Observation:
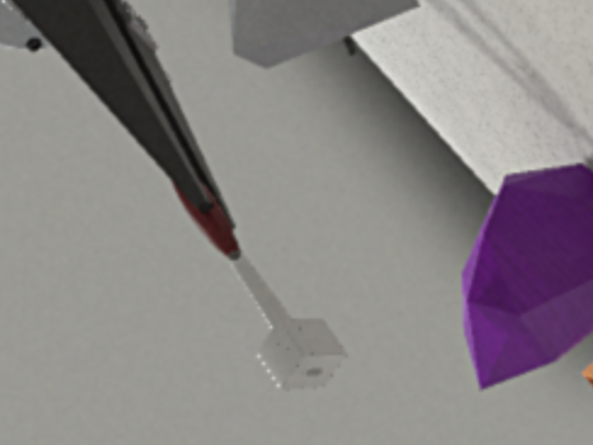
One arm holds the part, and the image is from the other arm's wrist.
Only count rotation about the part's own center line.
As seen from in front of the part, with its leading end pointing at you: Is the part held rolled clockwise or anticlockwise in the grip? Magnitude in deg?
31.0 deg anticlockwise
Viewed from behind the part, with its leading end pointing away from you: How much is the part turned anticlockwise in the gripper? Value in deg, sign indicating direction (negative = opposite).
-31.0
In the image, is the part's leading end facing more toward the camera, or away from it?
toward
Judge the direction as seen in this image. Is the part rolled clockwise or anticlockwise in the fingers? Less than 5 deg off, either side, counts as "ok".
anticlockwise
